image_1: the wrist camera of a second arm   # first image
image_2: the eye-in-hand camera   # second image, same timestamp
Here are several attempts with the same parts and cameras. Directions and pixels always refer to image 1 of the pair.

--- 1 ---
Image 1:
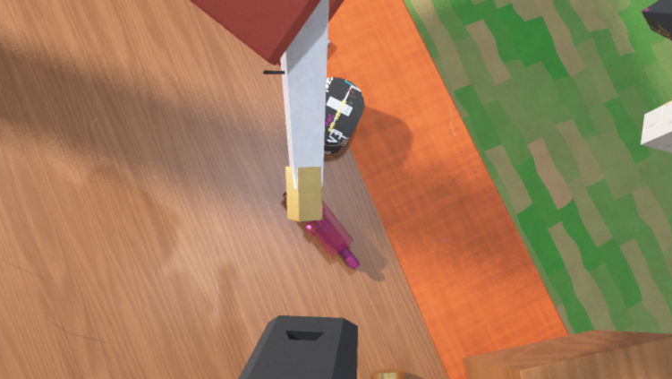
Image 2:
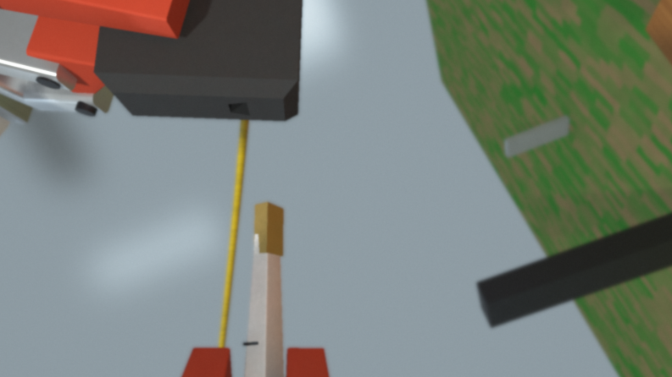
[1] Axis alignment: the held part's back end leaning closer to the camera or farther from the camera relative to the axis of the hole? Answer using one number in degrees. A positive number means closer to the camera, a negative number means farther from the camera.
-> -2

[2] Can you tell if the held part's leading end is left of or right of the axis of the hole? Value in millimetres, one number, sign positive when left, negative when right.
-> -0.7

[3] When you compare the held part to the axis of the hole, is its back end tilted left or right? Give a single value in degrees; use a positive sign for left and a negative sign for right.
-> 1
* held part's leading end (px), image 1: [307, 219]
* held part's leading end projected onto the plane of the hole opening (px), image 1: [308, 320]

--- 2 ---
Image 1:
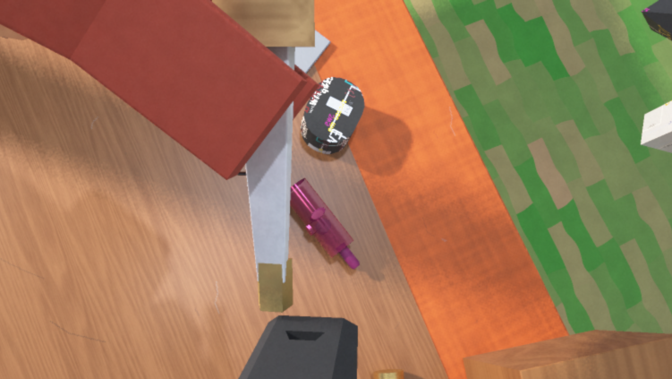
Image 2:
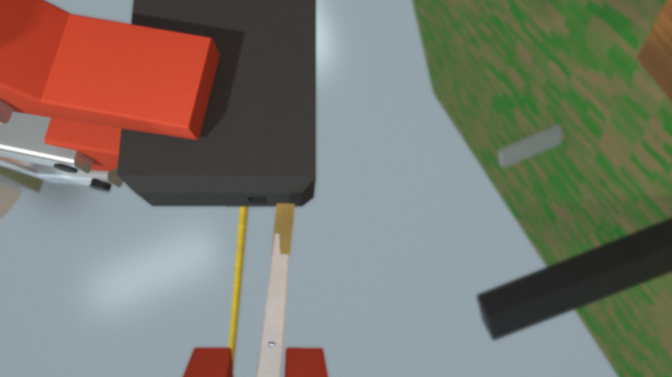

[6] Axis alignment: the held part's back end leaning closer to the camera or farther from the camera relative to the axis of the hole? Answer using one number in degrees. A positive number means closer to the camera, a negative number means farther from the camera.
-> 5

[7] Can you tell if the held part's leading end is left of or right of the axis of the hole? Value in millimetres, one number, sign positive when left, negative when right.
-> 4.4

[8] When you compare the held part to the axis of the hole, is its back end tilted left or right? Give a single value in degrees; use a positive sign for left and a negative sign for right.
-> 1
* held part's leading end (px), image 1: [273, 307]
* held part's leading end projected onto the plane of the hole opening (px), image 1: [273, 321]

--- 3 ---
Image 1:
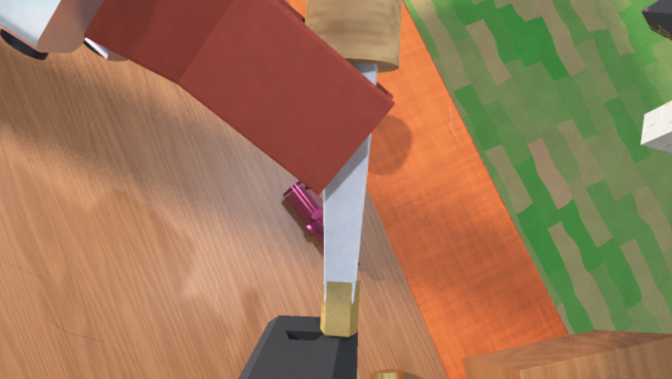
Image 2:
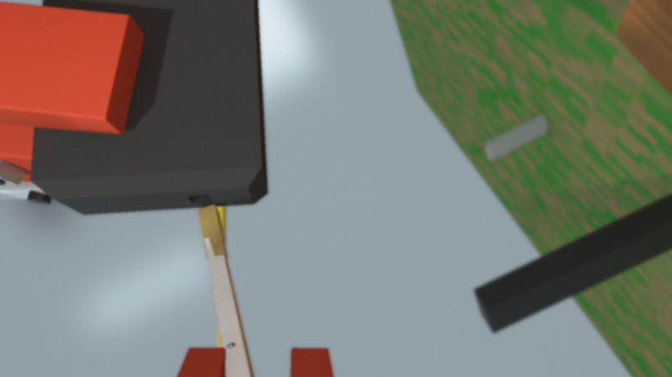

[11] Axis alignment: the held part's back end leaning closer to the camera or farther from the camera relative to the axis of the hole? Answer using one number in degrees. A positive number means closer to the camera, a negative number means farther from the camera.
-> -9

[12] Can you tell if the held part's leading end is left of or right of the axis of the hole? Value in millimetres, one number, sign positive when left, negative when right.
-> -5.0

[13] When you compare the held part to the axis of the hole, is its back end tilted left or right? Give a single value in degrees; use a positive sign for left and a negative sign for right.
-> -2
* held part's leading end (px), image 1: [337, 333]
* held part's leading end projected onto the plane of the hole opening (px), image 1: [337, 336]

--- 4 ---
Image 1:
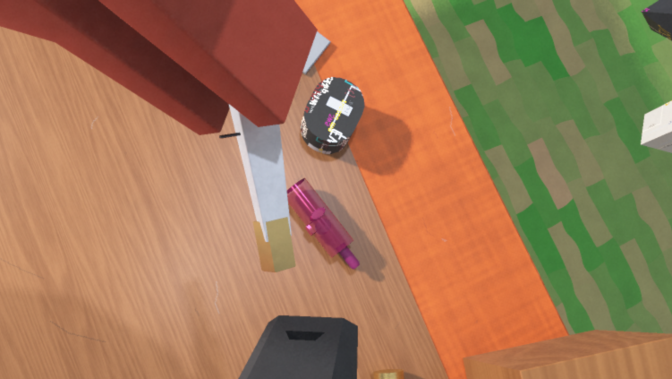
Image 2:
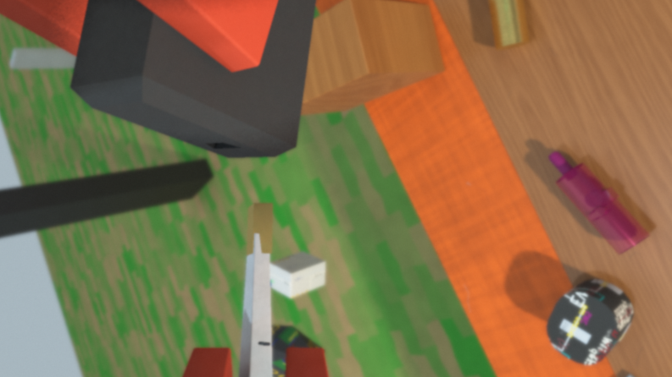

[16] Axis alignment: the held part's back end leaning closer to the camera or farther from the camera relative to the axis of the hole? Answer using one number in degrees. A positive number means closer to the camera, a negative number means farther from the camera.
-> -1

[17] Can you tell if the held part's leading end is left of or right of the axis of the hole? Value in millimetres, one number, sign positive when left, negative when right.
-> 3.2

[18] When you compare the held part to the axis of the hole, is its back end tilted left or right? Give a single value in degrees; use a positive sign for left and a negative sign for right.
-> 9
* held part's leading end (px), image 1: [281, 268]
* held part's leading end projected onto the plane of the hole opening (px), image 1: [282, 318]
